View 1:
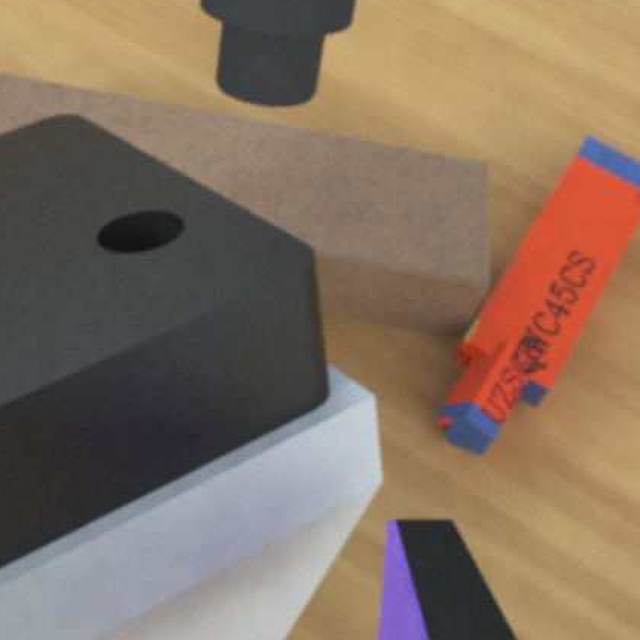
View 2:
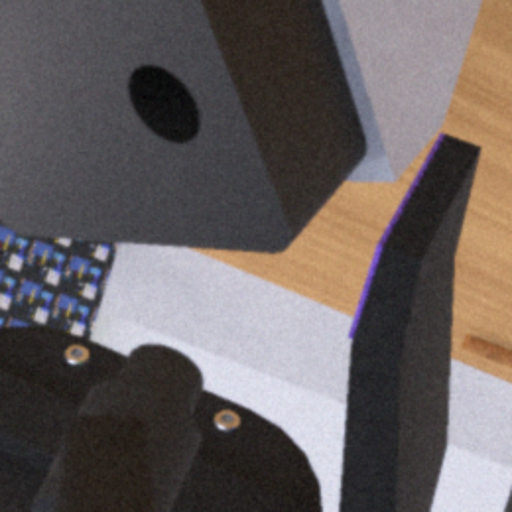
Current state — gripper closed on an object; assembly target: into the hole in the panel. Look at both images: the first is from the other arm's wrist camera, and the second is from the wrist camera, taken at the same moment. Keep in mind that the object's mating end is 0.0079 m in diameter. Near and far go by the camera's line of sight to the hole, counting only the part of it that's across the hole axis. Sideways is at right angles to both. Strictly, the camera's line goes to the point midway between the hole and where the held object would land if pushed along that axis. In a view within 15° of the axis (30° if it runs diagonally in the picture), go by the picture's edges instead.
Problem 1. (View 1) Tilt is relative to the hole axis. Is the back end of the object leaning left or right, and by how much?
Right, 14°
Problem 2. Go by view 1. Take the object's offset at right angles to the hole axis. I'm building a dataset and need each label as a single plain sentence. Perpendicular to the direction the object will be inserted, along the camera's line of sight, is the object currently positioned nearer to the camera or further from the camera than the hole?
It is positioned nearer to the camera.
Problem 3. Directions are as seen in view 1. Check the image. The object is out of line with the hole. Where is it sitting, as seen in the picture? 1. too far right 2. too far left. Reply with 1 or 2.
1
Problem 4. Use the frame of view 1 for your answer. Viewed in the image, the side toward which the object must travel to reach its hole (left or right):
Left
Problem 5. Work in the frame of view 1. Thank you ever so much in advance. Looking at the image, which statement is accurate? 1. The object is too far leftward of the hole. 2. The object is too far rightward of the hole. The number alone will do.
2
